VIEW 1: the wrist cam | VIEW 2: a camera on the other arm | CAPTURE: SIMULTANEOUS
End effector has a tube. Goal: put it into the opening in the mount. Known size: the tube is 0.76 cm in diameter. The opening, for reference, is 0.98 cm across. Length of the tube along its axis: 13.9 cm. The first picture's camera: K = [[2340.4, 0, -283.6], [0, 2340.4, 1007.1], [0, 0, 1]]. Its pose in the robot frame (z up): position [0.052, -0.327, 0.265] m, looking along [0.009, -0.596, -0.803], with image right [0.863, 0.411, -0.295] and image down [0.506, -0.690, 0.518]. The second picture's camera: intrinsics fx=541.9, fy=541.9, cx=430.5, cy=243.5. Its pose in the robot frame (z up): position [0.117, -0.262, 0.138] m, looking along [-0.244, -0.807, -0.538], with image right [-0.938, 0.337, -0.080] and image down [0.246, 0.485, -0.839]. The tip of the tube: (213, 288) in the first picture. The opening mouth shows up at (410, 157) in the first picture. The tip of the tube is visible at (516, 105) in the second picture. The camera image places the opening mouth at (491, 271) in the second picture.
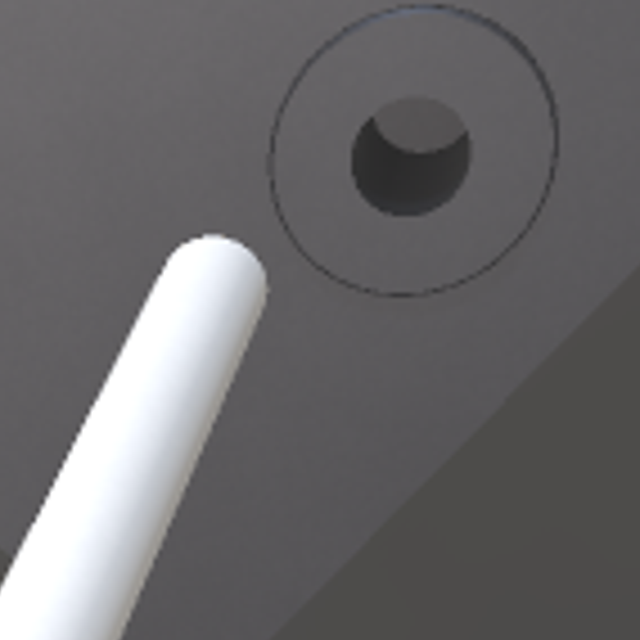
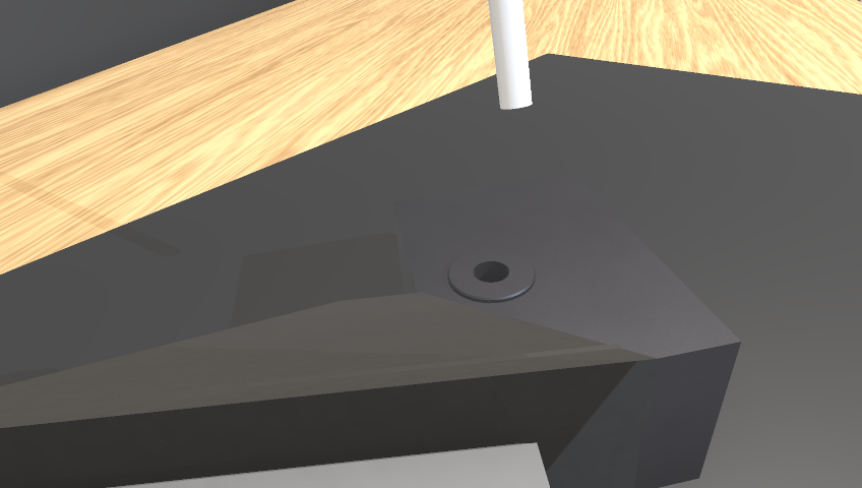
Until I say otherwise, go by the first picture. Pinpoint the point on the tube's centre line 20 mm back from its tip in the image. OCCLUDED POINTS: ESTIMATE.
(149, 423)

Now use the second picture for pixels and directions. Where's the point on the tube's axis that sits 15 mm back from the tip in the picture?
(509, 40)

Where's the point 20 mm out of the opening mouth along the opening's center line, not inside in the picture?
(489, 206)

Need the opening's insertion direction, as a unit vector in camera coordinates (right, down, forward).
[0.08, 0.84, 0.54]

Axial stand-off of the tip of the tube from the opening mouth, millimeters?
42.6 mm

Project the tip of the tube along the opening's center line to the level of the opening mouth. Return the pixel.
(515, 252)

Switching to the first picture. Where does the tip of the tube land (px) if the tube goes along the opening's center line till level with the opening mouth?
(275, 153)

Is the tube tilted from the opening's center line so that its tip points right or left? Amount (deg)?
right, 4°

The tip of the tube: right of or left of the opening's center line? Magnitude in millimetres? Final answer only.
left, 11.2 mm

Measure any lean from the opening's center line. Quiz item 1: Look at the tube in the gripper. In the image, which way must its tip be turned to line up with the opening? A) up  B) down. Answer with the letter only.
B

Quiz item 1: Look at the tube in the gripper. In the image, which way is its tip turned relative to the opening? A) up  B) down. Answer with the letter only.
A

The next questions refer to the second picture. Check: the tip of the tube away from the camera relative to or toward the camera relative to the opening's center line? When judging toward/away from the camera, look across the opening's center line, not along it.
away

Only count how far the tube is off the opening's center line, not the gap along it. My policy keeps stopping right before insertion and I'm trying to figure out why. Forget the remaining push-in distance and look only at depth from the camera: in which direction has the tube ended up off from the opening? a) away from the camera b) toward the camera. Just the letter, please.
a
